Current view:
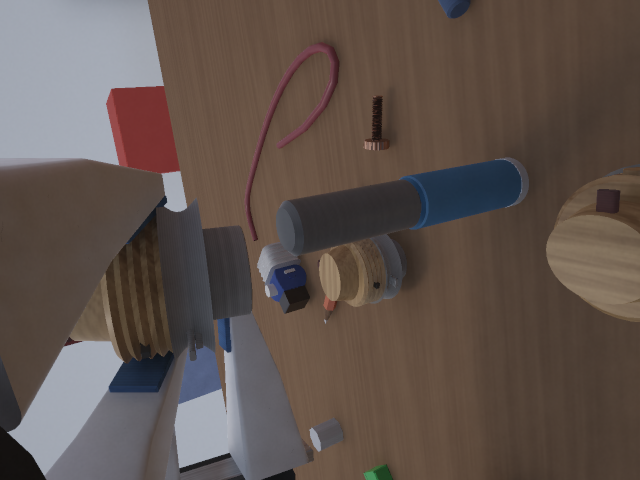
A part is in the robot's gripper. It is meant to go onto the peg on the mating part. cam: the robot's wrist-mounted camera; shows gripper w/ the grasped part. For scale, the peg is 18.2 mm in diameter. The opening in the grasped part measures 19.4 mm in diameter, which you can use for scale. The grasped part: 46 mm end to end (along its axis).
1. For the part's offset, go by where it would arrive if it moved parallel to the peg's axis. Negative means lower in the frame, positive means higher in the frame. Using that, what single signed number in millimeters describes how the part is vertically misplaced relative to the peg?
-9 mm
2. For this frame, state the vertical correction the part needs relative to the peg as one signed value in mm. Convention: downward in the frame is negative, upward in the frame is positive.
+9 mm
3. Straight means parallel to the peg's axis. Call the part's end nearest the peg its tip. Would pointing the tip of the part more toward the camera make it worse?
Yes
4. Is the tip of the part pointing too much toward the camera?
Yes
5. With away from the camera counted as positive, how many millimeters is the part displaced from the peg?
-6 mm
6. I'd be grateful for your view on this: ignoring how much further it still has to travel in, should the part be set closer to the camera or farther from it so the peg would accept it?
farther
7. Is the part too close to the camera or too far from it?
Too close
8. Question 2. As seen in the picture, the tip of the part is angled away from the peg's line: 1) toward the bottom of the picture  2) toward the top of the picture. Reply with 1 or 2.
1
